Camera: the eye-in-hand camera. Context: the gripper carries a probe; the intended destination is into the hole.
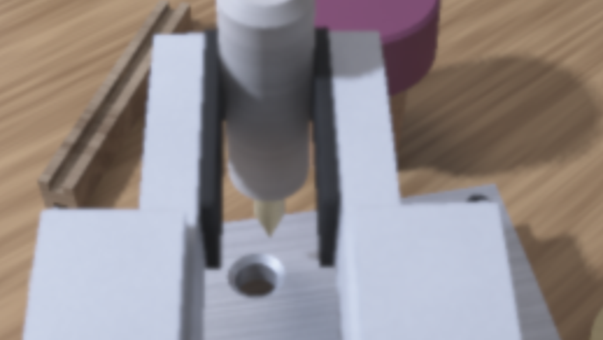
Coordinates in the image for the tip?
[270, 235]
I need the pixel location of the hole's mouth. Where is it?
[256, 275]
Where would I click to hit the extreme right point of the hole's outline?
[278, 274]
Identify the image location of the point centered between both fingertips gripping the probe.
[267, 64]
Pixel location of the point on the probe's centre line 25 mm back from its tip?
[268, 155]
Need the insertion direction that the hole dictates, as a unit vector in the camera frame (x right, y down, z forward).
[0.07, 0.77, 0.63]
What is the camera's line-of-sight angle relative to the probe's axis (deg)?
31.3 degrees
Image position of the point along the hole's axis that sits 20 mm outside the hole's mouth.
[250, 204]
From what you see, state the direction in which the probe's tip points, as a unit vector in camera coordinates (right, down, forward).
[0.04, 0.66, 0.75]
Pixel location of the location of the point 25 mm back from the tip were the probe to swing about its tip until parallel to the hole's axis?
[264, 137]
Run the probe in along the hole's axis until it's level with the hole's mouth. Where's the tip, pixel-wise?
[271, 259]
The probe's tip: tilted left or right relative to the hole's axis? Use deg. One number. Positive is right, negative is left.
-1.1
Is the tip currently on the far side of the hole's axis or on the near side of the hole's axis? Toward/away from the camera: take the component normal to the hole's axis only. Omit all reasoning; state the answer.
far side
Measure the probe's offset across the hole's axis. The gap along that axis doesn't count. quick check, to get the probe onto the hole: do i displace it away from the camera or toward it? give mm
toward the camera, 3.7 mm
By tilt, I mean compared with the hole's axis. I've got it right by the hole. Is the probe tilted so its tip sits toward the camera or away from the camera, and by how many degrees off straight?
Tip away from the camera, 9.4°
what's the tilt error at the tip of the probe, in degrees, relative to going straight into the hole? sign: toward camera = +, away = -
-9.4°
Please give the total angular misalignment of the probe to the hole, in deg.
9.4 degrees
